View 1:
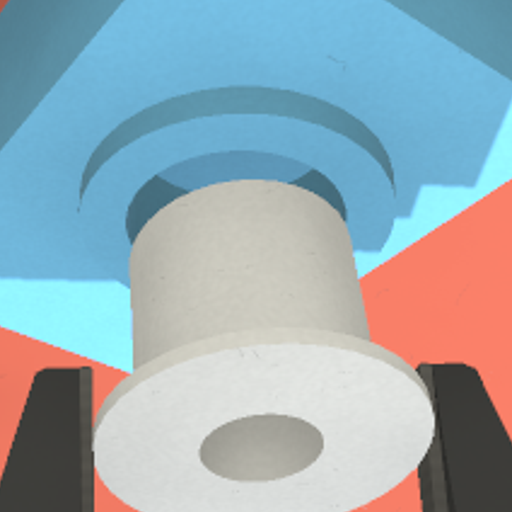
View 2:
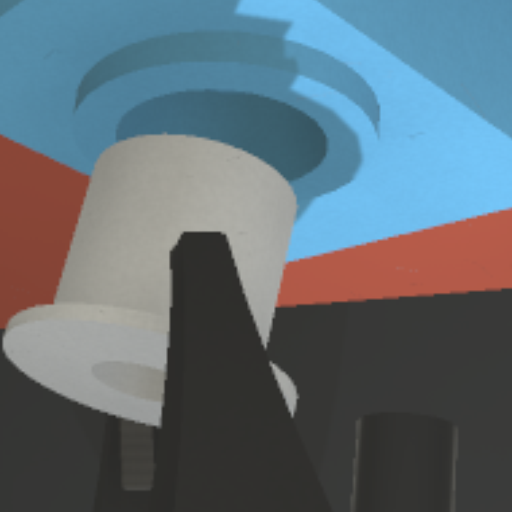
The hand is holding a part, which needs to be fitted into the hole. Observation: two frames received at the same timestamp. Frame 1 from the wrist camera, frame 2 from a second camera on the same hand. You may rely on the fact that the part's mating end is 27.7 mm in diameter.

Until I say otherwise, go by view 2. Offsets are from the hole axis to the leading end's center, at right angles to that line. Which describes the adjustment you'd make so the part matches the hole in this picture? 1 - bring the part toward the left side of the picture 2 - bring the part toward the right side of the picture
2
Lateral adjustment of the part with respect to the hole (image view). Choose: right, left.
Right
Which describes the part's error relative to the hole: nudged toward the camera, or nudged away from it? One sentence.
It's nudged toward the camera.
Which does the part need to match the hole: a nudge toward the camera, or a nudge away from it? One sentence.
It needs a nudge away from the camera.
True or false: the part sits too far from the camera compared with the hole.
False
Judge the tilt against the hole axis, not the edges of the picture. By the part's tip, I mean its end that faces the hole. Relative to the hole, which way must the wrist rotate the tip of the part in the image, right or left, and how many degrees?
Left, 6.5 degrees
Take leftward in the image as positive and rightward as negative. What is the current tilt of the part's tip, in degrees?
-6.5°
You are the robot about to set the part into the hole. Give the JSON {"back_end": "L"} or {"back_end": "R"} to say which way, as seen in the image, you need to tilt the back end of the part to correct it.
{"back_end": "R"}
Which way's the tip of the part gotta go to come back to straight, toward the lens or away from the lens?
Toward
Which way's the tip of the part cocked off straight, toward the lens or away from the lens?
Away
